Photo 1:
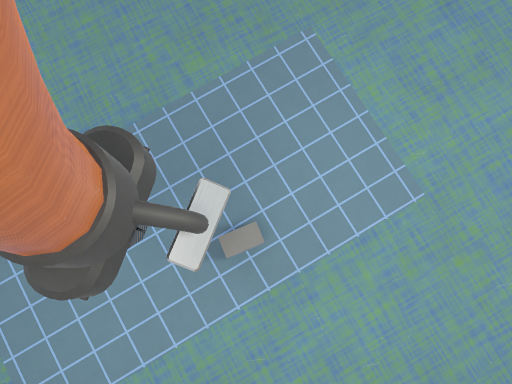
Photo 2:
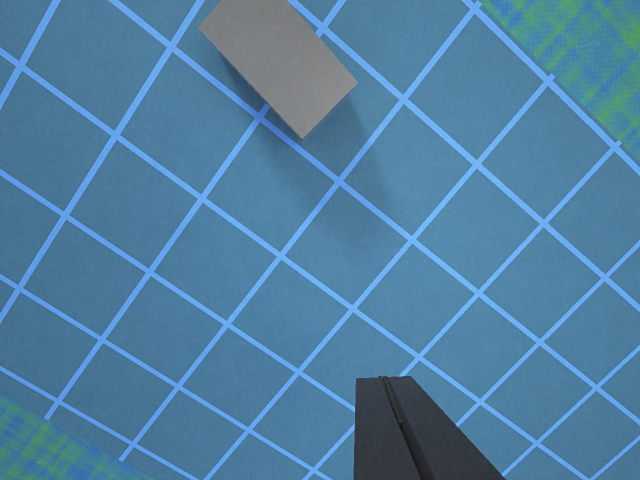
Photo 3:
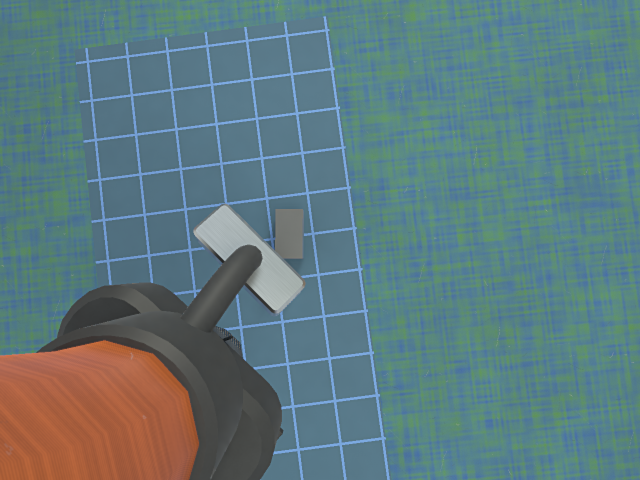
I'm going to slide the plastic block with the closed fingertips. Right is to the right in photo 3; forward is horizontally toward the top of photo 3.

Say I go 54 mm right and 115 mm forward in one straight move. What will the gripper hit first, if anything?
Nothing
